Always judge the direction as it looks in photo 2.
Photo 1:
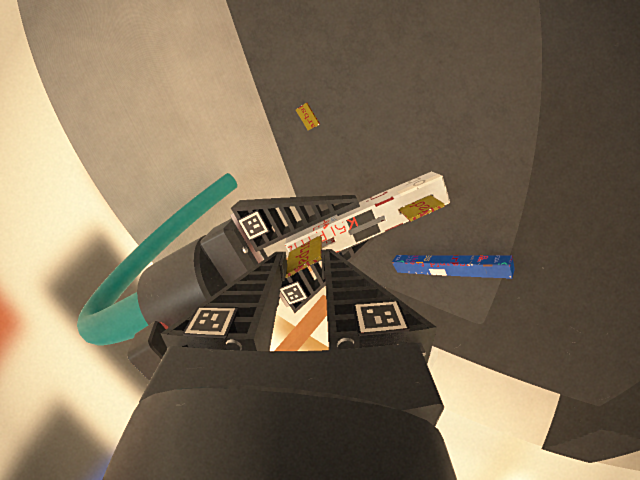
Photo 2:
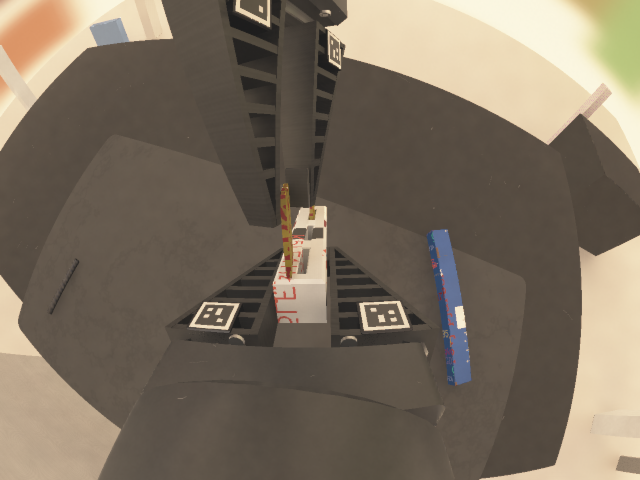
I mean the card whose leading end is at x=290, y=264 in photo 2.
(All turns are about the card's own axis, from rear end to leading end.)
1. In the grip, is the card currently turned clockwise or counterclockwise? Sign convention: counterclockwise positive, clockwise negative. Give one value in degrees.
27

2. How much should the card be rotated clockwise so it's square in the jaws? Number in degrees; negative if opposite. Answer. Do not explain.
27

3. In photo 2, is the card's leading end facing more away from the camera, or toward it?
away
